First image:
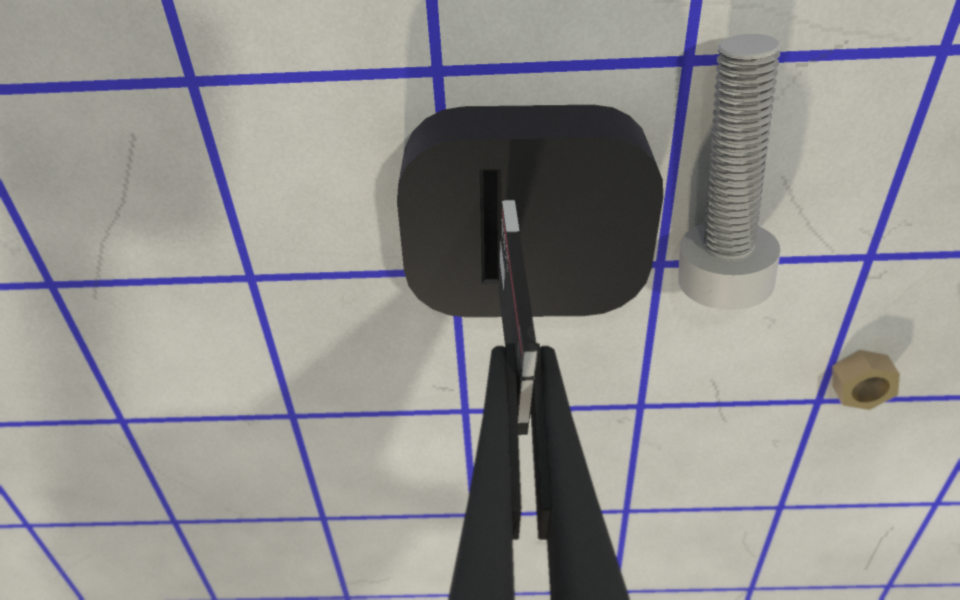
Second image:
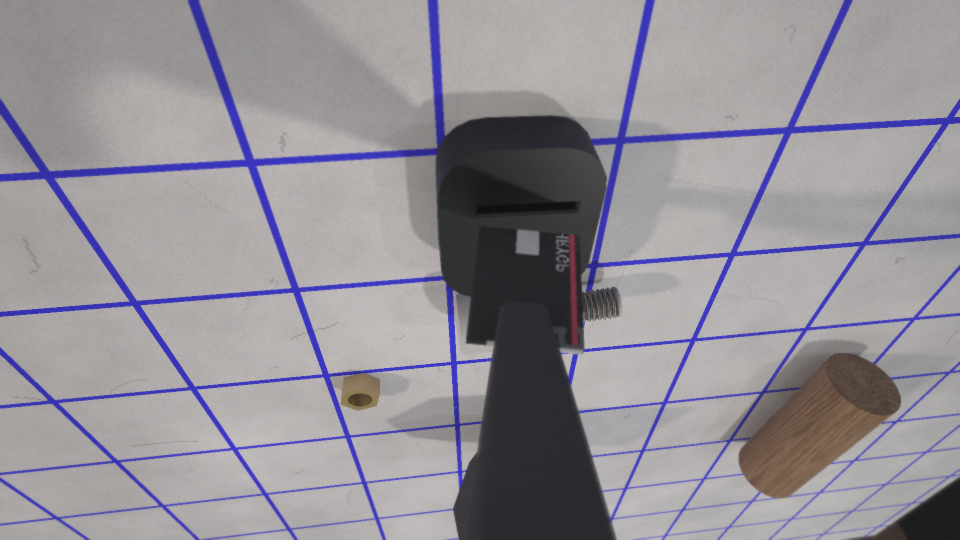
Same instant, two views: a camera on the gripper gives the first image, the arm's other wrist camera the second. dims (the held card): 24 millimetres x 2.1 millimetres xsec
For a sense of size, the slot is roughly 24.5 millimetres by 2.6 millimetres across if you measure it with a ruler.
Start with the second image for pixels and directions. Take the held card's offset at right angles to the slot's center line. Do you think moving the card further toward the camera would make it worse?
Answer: No

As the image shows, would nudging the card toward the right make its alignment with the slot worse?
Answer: No

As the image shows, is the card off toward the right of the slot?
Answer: No

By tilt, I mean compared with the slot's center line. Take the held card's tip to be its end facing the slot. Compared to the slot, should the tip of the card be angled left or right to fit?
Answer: Left.

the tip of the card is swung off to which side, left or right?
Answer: right

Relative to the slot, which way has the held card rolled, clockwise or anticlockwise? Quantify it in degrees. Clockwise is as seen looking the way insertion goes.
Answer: 1° clockwise

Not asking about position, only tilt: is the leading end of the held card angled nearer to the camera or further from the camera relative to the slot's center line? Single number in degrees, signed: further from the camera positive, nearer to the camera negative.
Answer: -1

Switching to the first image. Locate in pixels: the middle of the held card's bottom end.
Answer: (505, 248)

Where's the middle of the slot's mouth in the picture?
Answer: (490, 230)

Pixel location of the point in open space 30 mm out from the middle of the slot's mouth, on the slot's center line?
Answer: (492, 335)

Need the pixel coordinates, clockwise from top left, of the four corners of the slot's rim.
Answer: (483, 172), (497, 172), (497, 281), (484, 281)

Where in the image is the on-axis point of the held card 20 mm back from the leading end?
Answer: (517, 335)

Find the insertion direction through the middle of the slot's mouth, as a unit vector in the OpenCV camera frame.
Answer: [0.00, -0.63, 0.78]

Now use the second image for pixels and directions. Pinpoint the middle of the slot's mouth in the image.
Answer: (528, 209)

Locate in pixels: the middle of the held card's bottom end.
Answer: (529, 233)

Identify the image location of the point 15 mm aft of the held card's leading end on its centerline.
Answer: (527, 281)

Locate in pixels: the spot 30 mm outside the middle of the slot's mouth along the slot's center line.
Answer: (553, 302)

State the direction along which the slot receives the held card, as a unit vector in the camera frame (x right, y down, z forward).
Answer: [-0.12, -0.72, 0.69]

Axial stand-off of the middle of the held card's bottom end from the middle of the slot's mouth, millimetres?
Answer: 5.6 mm

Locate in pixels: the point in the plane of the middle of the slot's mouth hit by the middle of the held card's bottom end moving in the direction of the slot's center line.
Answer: (525, 218)

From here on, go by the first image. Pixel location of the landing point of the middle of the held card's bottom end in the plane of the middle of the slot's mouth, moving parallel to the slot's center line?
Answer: (505, 232)

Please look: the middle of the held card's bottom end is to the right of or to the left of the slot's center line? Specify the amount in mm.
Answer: 2.7 mm right

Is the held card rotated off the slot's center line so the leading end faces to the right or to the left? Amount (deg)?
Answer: 4° left

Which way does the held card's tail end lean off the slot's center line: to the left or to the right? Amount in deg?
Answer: 4° right
